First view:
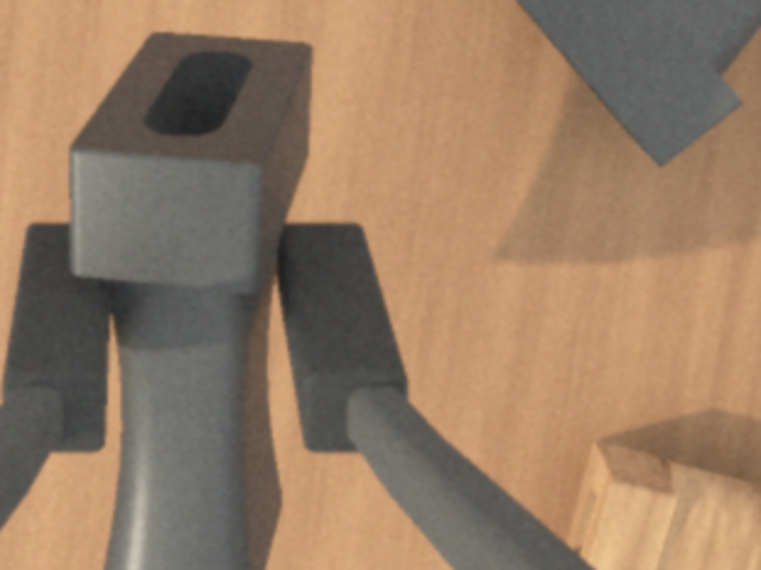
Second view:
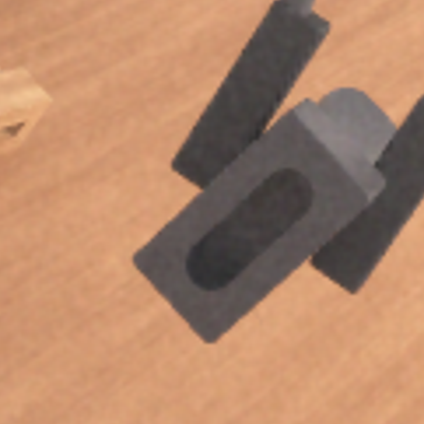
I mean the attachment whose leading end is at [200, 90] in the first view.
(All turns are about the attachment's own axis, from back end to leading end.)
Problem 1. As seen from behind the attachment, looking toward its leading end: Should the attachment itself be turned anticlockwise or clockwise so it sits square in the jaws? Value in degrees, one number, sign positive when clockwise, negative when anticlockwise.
13

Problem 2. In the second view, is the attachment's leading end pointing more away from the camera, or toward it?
toward

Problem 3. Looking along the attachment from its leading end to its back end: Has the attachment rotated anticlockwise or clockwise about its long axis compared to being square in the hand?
clockwise

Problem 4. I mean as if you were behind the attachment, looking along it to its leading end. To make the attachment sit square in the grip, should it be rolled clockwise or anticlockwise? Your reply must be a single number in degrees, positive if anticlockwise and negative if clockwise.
-13
